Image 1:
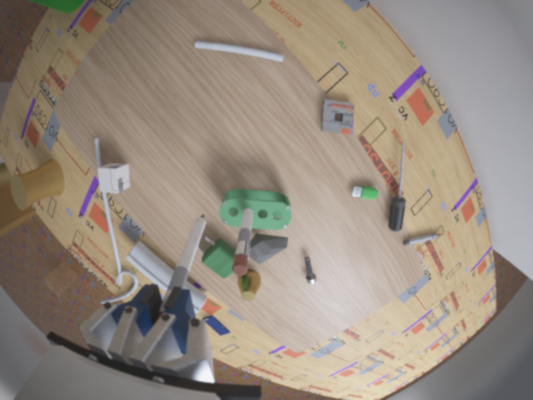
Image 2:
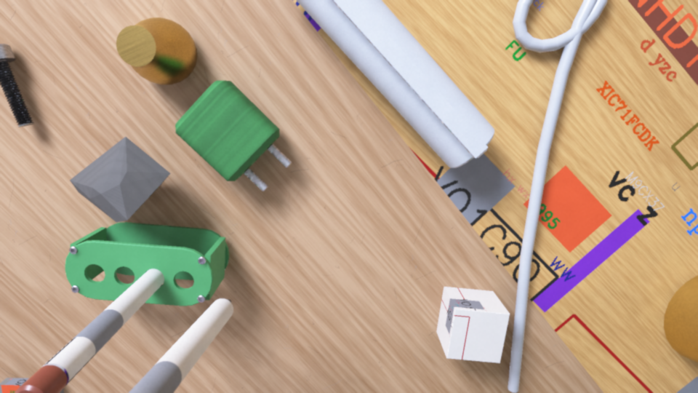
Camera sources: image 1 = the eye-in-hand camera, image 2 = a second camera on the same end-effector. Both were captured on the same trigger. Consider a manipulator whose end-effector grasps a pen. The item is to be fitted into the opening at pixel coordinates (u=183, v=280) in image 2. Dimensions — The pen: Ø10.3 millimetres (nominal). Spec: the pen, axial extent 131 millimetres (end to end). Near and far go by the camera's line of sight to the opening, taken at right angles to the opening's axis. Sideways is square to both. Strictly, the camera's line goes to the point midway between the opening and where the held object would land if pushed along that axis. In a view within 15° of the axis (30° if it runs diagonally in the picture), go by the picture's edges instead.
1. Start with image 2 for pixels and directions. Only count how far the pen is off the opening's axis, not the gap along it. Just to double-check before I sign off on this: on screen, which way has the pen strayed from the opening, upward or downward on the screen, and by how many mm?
Downward, 3.6 mm
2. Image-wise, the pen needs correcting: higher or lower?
Higher
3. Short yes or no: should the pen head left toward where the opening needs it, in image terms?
Yes
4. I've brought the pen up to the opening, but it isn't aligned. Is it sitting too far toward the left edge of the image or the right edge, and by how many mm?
The right edge, 28.1 mm
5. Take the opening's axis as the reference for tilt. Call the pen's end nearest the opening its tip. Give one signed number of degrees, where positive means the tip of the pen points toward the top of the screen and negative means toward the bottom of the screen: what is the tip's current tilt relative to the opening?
-8
